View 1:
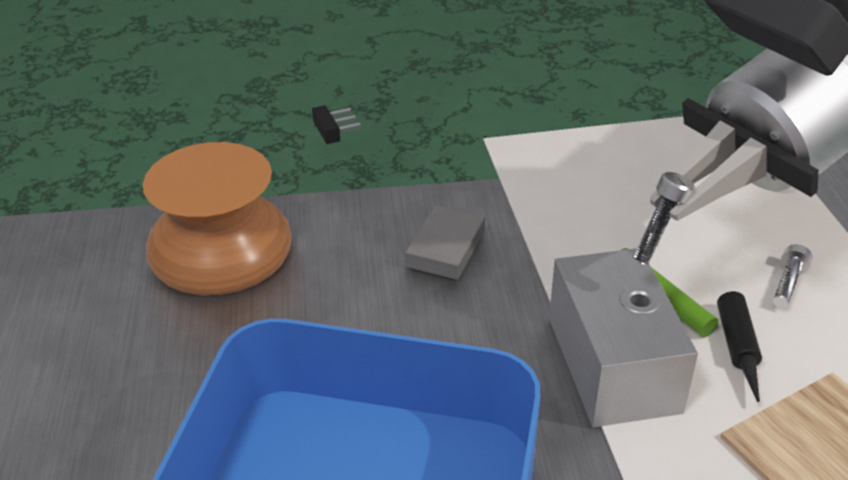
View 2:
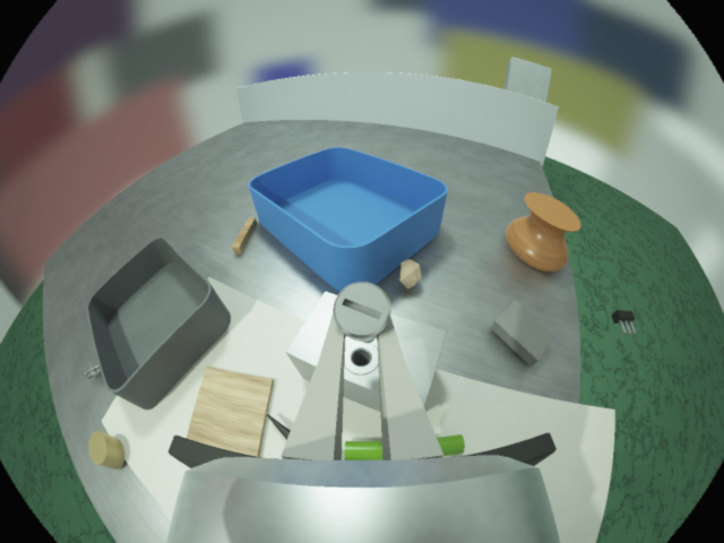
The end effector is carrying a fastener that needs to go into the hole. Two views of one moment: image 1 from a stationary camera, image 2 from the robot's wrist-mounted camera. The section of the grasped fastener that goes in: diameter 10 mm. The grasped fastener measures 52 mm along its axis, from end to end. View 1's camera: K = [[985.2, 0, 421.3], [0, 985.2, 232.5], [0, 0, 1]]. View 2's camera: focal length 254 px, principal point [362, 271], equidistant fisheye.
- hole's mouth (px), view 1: [640, 299]
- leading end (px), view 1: [640, 260]
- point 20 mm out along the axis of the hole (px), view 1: [644, 272]
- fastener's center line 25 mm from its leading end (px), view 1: [658, 222]
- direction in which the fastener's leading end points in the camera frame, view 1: [-0.29, 0.84, 0.46]
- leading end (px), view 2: [367, 334]
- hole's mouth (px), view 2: [361, 357]
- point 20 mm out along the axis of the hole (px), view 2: [360, 342]
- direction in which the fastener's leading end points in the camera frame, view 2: [0.05, 0.39, 0.92]
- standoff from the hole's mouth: 2.7 cm
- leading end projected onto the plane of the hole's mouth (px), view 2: [367, 355]
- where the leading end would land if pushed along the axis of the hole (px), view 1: [634, 295]
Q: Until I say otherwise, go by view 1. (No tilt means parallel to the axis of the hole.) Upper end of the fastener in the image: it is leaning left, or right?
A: right
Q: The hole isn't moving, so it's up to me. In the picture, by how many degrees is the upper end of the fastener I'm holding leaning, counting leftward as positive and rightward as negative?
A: -14°
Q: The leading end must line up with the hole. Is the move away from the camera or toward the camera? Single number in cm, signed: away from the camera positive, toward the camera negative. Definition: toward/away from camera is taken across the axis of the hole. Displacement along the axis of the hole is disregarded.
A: -0.2
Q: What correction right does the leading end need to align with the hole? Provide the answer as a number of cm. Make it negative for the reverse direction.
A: +0.3
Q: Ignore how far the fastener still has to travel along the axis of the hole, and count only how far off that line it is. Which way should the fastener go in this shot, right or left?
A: It should go right.
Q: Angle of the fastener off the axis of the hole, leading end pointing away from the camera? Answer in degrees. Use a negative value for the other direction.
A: -15
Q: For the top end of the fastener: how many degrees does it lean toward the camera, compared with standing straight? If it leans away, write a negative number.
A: -15°
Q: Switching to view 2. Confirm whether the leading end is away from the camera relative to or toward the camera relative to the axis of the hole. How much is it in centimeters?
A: away, 0.1 cm
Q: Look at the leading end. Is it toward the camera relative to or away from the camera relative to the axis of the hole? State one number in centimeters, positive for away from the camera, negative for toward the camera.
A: +0.1
